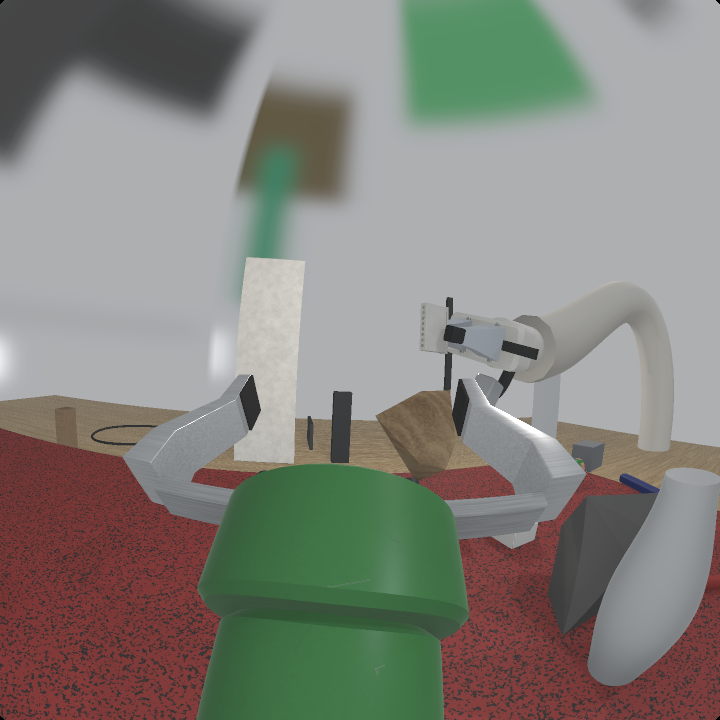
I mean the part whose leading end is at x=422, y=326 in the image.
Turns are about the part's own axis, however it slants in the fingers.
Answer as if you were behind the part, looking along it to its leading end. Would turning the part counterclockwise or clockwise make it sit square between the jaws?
Counterclockwise

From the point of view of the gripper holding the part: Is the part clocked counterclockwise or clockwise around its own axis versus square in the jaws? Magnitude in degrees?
14.4° clockwise

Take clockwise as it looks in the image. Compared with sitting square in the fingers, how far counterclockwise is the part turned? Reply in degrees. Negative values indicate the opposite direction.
14.4

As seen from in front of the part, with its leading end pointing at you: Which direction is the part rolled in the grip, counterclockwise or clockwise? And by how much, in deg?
14.4° counterclockwise
